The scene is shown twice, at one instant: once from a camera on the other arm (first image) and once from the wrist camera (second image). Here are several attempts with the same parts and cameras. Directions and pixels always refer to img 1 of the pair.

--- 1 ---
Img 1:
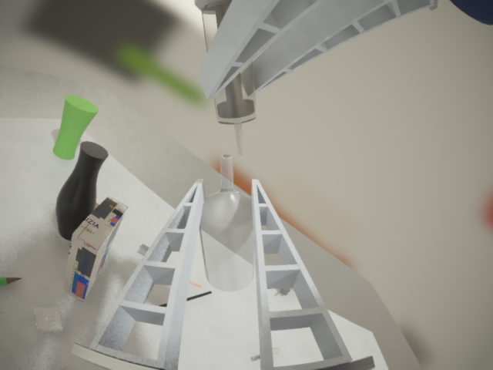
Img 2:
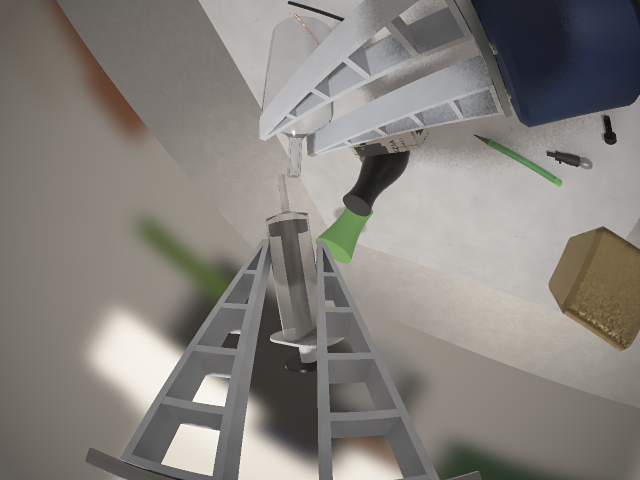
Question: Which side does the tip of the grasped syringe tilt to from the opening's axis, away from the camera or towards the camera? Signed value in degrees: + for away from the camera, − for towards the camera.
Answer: 7
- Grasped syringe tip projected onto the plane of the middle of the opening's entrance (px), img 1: (241, 156)

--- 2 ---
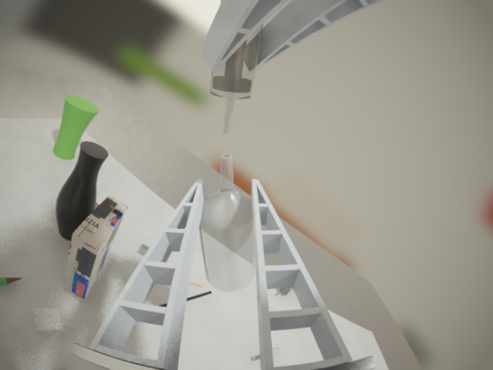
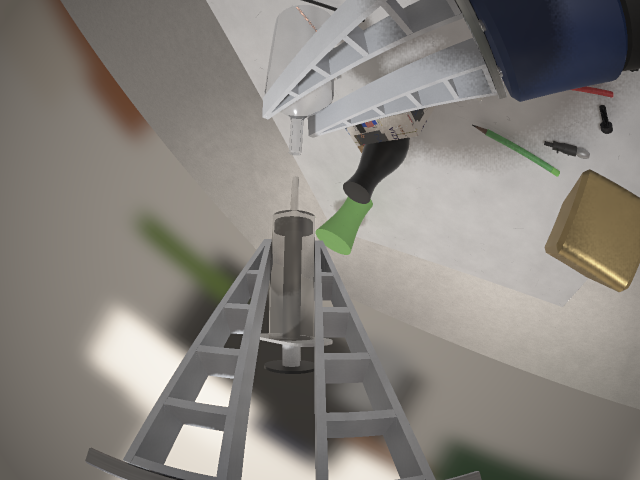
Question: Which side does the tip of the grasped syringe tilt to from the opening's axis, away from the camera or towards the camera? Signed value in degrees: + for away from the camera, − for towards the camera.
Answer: 8
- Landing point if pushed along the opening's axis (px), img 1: (226, 157)

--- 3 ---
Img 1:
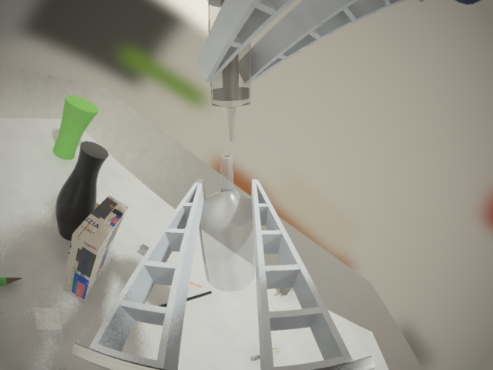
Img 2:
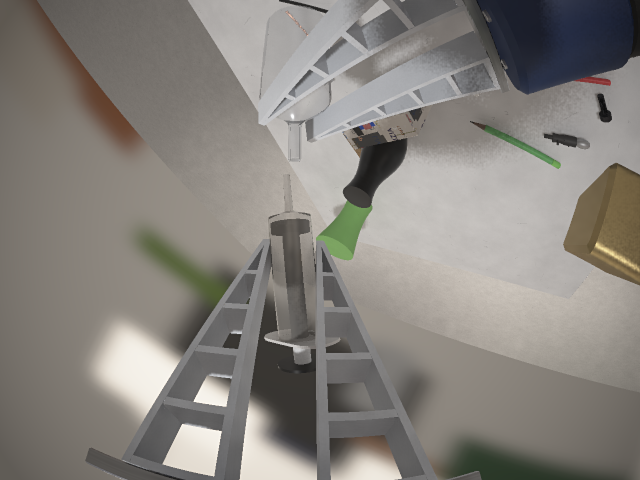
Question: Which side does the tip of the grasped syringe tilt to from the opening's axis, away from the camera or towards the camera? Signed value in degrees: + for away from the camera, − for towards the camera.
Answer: 4
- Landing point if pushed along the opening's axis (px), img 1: (232, 154)

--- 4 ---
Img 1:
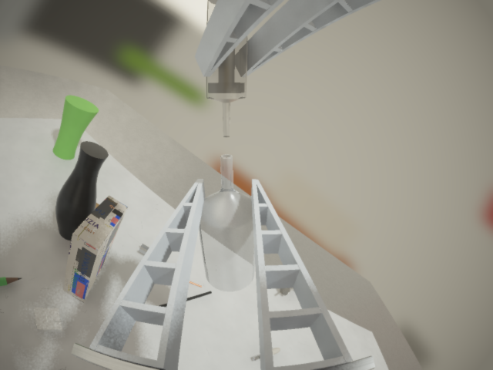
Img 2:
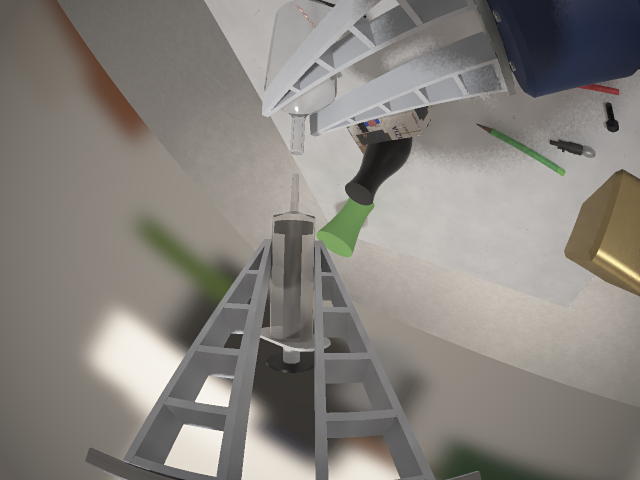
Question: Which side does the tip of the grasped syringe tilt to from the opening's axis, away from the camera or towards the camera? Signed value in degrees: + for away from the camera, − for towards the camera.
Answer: 0
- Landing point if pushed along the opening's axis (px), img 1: (226, 156)

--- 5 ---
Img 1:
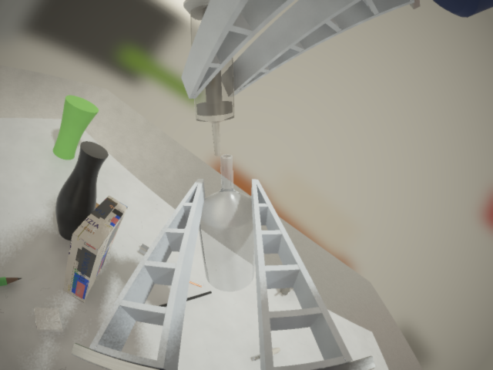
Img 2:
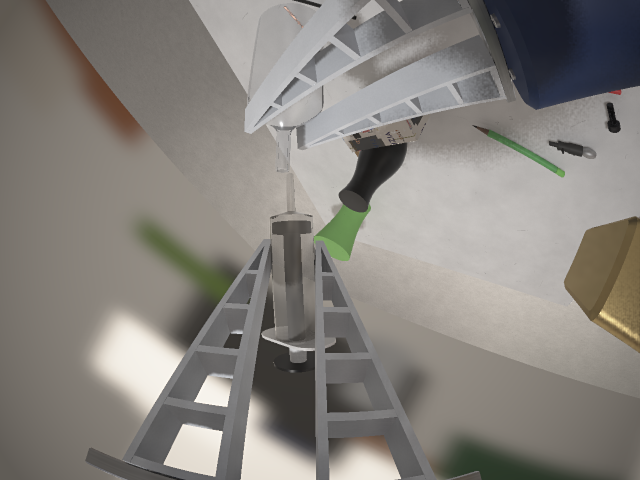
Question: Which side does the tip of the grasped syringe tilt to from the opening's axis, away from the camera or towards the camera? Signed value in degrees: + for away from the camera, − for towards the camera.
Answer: 1
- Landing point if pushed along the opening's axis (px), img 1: (217, 155)
